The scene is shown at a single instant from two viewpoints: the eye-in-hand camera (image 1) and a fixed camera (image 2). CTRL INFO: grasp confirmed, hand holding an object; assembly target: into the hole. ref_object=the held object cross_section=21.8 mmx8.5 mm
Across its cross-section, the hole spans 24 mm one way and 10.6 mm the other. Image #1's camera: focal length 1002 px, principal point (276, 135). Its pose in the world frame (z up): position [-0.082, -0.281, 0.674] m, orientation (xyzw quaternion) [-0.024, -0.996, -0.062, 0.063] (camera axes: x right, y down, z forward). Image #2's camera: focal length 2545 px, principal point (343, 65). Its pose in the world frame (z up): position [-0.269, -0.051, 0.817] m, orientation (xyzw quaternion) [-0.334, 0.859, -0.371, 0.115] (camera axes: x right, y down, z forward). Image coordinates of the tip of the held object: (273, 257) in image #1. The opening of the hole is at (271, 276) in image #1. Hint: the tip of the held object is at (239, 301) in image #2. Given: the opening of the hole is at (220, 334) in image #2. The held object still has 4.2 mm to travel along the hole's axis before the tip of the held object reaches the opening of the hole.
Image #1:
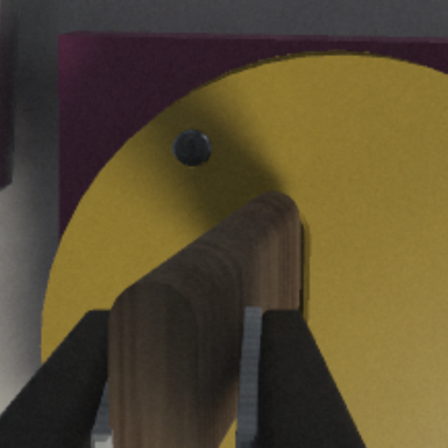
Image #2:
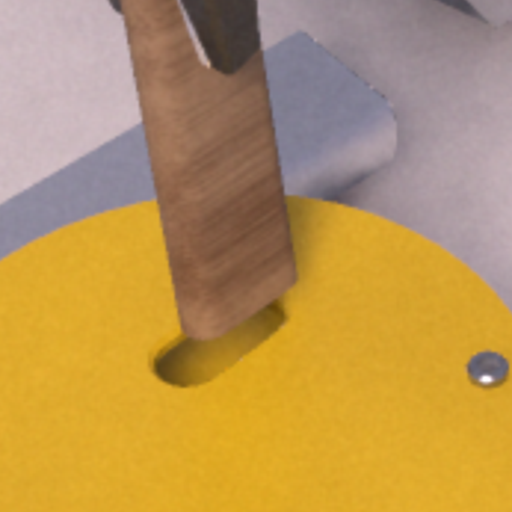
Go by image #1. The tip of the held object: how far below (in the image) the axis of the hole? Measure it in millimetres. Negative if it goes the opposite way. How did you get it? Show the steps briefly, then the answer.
Tip at (273, 257), hole at (271, 276)
Gap along the axis ≈ 4.2 mm
Pushed straight in, it lands at (274, 251)
Its miss has a component of 25.0 px toward the top of the picture
Scale that way ≈ 5.88 px/mm
Offset = 25.0 / 5.88 = 4.3 mm
Answer: -4.3
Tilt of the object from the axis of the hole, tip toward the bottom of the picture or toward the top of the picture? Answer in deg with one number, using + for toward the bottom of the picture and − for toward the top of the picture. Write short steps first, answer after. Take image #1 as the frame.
Tip at (273, 257)
50 mm back along its center line: (203, 339)
If it were straight, that would be at (269, 365)
The difference has a component of 23.5 px toward the top of the picture
At about 8.62 px/mm, that's 23.5 / 8.62 = 2.7 mm
Its back end leans asin(2.7 / 50) = 3° that way, so its tip points toward the bottom of the picture
Answer: +3
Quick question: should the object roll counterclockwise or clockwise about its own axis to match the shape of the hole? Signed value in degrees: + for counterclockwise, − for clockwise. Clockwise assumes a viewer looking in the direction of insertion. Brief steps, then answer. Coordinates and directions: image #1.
Across its tip, its midline runs from (247, 257) to (299, 258)
Matched to the hole, that would run from (247, 256) to (299, 259)
So it's rolled about 1° counterclockwise
Answer: -1
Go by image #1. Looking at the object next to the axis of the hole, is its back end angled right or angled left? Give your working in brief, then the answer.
Tip at (273, 257)
50 mm back along its center line: (203, 339)
If it were straight, that would be at (269, 365)
The difference has a component of 66.4 px left
At about 8.95 px/mm, that's 66.4 / 8.95 = 7.4 mm
Its back end leans asin(7.4 / 50) = 9° that way, so its tip points right
Answer: Left
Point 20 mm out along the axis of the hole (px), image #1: (270, 312)
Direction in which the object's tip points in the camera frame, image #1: [0.16, -0.06, 0.99]
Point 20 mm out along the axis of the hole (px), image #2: (209, 238)
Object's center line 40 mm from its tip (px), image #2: (201, 79)
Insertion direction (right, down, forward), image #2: [0.05, 0.78, 0.63]
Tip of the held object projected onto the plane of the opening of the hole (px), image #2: (241, 320)
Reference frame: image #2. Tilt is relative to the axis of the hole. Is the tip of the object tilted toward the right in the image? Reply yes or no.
yes
